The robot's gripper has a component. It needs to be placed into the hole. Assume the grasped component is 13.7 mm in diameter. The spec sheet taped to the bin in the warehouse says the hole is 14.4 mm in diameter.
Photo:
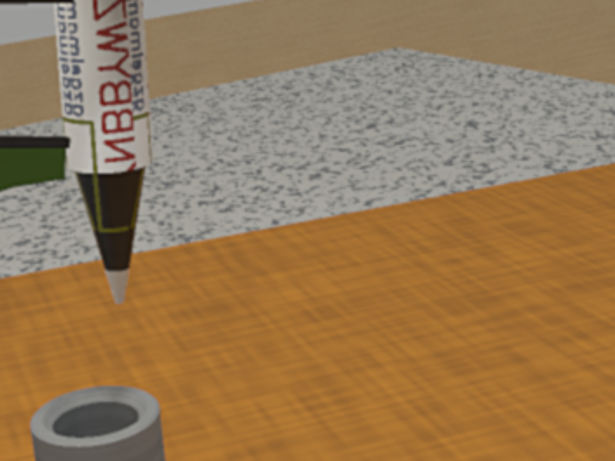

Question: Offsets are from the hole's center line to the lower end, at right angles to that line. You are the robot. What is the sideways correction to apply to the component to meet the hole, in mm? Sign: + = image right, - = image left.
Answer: -6 mm
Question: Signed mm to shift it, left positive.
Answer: 6 mm
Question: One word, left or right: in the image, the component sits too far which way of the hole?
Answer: right
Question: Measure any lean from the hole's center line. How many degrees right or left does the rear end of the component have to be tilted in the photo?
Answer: 3° left.
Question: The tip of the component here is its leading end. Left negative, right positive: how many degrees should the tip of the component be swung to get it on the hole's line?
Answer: 3°
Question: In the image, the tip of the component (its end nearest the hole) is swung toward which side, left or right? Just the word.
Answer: left
